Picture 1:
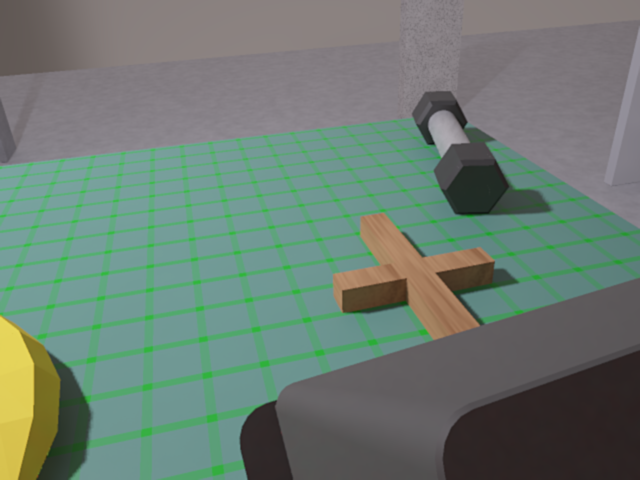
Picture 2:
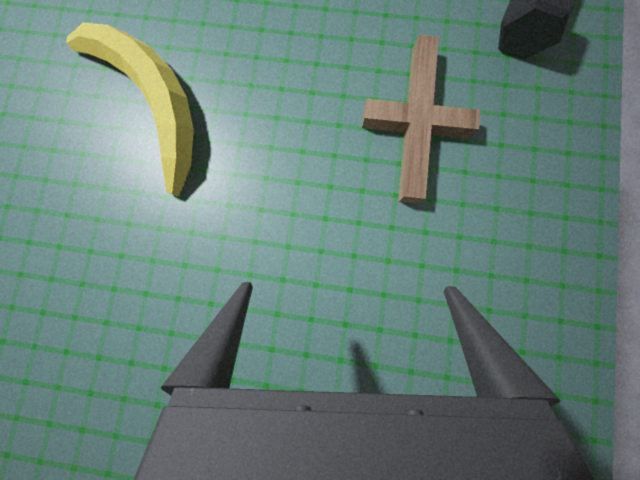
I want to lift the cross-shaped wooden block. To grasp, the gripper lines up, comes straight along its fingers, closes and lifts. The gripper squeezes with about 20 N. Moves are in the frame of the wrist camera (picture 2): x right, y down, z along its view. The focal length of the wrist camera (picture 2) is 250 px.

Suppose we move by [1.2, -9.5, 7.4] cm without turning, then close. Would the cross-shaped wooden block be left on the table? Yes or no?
Yes

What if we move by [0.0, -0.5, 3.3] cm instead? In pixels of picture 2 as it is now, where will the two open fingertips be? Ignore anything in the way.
[266, 267] and [417, 270]

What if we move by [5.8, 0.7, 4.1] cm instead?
[357, 285] and [502, 288]

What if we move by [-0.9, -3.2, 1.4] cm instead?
[242, 221] and [413, 224]

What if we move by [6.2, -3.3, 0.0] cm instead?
[378, 218] and [573, 220]

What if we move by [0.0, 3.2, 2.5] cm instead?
[263, 331] and [423, 335]

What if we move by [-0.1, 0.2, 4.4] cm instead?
[269, 276] and [410, 278]

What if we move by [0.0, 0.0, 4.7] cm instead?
[271, 272] and [409, 275]
